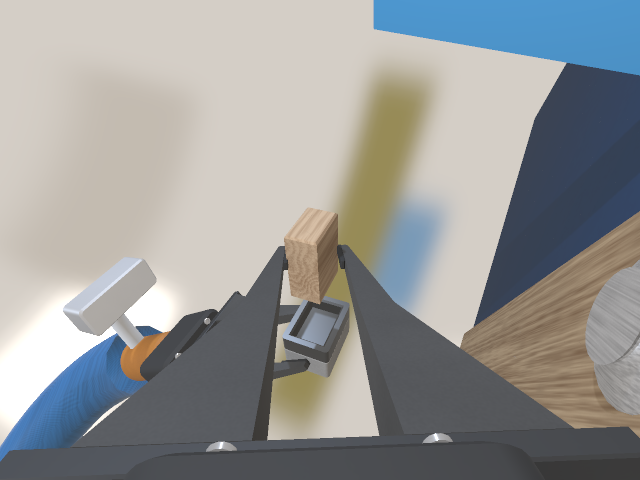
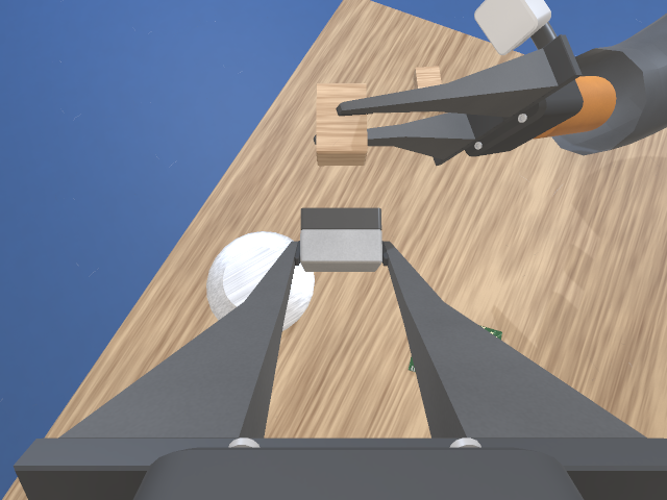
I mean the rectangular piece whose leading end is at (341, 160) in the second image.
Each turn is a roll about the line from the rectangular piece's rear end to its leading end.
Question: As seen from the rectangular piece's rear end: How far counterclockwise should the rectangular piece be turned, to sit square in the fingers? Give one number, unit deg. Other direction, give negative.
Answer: +25
